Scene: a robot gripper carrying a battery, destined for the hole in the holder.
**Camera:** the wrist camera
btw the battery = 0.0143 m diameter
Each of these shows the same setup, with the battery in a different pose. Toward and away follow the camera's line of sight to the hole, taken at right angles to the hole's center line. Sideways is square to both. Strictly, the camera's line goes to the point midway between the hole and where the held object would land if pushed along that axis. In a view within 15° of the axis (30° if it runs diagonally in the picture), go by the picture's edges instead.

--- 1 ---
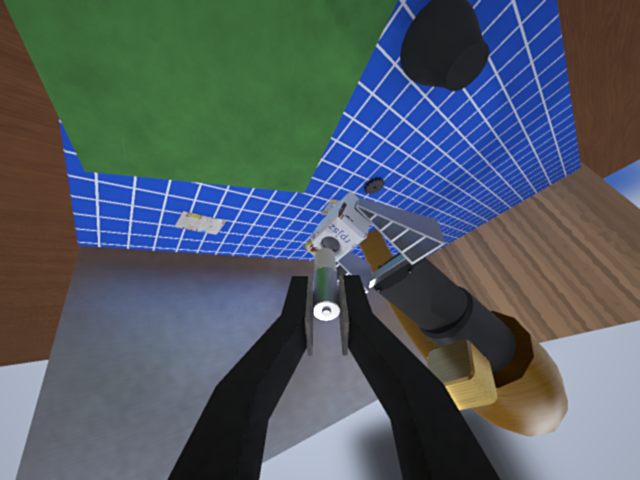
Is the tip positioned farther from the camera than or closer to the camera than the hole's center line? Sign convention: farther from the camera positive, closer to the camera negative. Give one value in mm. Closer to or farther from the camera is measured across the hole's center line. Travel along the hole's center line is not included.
0
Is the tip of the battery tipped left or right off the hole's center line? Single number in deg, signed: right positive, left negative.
-15.6
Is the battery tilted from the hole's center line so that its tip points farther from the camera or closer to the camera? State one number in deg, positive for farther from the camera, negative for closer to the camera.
7.0
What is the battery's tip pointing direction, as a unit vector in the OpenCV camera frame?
[0.00, -0.51, 0.86]

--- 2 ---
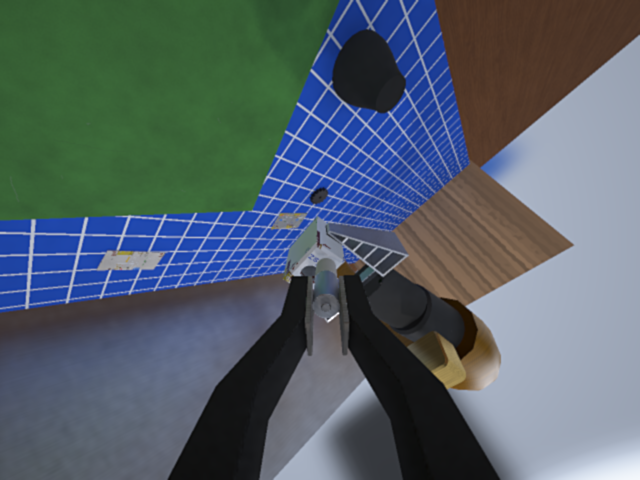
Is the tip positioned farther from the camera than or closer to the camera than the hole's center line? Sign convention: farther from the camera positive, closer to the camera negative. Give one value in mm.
-13
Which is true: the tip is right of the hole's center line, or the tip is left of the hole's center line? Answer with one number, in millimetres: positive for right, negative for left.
12
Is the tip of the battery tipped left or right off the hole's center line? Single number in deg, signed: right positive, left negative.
1.6
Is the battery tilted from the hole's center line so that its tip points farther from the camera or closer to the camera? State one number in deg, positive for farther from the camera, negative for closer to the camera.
13.6
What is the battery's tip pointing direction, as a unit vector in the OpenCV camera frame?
[0.03, -0.29, 0.96]

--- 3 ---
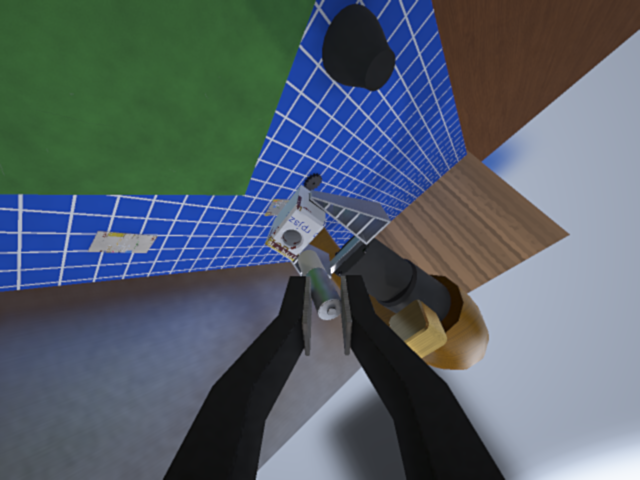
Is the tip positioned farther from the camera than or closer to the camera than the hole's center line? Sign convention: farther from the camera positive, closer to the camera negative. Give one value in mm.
1
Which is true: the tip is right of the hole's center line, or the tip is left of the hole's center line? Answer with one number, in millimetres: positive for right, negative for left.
13
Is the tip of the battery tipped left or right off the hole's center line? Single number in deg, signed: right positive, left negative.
-16.4
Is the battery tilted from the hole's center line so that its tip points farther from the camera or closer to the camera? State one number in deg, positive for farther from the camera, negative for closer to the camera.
5.0
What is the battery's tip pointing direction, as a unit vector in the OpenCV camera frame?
[-0.29, -0.47, 0.84]

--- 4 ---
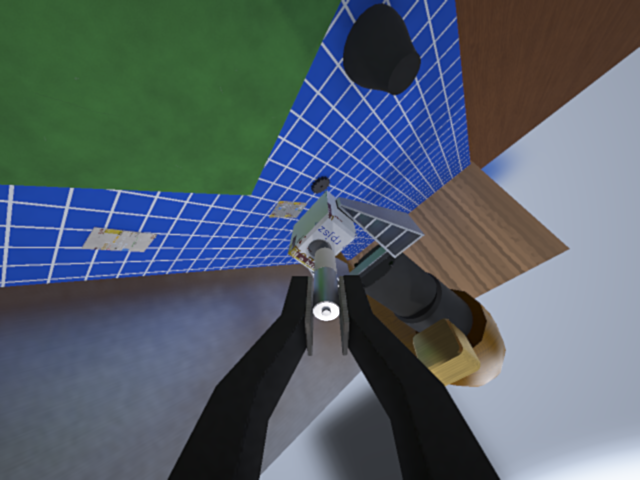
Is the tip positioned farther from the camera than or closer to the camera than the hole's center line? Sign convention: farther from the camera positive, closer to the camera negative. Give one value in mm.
3
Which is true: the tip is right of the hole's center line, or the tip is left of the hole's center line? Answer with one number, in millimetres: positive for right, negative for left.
4
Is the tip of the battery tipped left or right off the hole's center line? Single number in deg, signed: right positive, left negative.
0.0
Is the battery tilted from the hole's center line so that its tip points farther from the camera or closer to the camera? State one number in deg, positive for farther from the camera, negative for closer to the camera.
0.0
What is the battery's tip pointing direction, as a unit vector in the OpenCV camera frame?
[0.00, -0.51, 0.86]
